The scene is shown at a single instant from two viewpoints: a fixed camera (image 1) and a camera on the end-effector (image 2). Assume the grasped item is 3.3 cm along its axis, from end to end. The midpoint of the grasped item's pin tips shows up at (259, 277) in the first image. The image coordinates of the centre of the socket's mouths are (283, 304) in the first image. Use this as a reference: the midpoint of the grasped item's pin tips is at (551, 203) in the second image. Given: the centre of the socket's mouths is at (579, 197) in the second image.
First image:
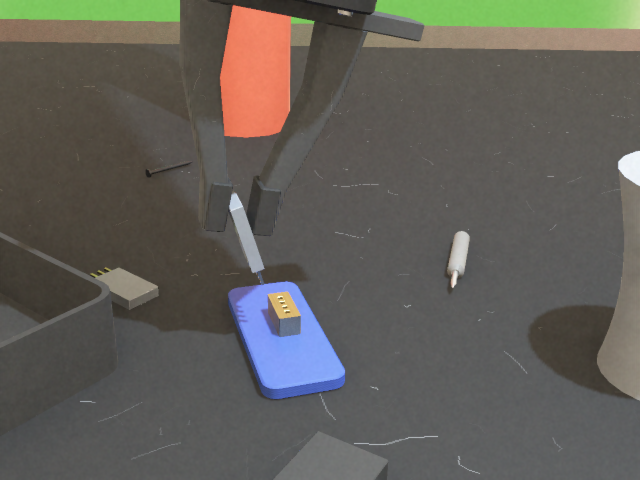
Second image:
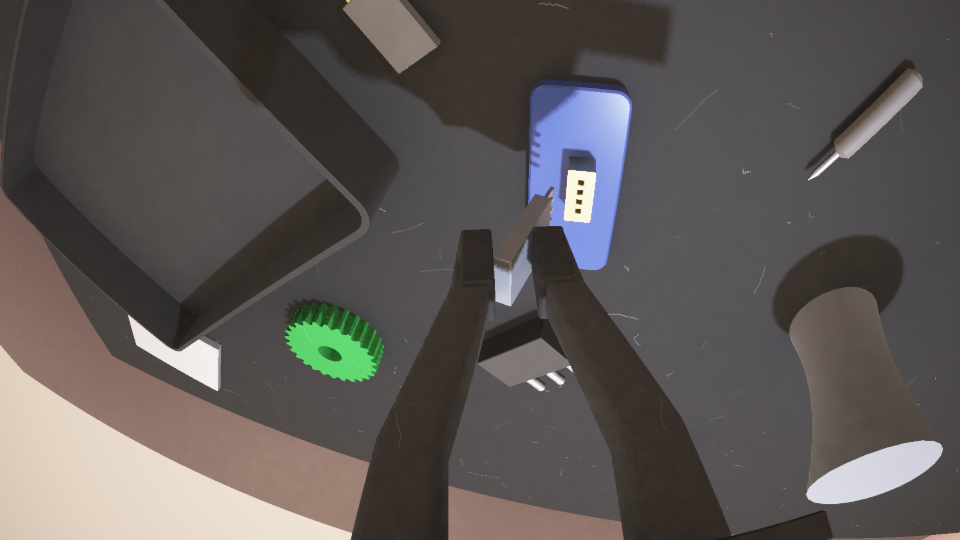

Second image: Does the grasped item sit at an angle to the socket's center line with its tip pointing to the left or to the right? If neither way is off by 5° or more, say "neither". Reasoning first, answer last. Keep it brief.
Tip at (551, 203)
30 mm back along its center line: (507, 274)
If it were straight, that would be at (541, 281)
The difference has a component of 35.3 px to the left
At about 4.27 px/mm, that's 35.3 / 4.27 = 8.3 mm
Its tail end leans asin(8.3 / 30) = 16° that way, so its tip points to the right
Answer: right
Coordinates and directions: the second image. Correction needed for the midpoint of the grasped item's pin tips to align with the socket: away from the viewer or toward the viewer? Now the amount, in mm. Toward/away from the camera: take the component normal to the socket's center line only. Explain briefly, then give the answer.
The second image: tip at (551, 203), socket at (579, 197)
The first image: tip at (259, 277), socket at (283, 304)
Let g be the gap along the axis, d the offset away from the second image's camera, and s the offset to the right in the second image
s ≈ -8.0 mm
In the second image it looks 2.1 mm out along the axis: 0.59 g + 0.81 d + 0.04 s = 2.1
In the first image it looks 9.9 mm out along the axis: 0.86 g - 0.49 d + 0.13 s = 9.9
Solving: g = 10.2 mm, d = -4.4 mm
Answer: away, 4.4 mm
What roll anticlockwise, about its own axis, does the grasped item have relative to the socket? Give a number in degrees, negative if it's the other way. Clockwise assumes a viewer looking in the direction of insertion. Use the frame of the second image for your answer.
0
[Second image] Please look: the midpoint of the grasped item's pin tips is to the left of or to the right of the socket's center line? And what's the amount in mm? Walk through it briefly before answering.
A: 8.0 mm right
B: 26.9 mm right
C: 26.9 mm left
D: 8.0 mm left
Tip at (551, 203), socket at (579, 197)
Gap along the axis ≈ 10.2 mm
Pushed straight in, it lands at (553, 183)
Its miss has a component of 26.9 px to the left
Scale that way ≈ 3.37 px/mm
Offset = 26.9 / 3.37 = 8.0 mm
Answer: D
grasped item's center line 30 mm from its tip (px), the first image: (235, 207)
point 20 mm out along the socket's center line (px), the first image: (283, 256)
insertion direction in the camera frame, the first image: [-0.02, 0.90, 0.43]
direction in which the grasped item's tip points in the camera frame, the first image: [0.25, 0.84, 0.49]
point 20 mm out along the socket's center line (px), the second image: (577, 241)
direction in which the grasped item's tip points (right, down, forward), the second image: [0.45, -0.65, 0.62]
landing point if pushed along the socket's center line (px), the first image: (260, 301)
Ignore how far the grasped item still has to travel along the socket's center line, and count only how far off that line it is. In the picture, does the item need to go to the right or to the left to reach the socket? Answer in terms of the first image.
It needs to go to the right.
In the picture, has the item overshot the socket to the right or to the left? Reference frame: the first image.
It has overshot to the left.
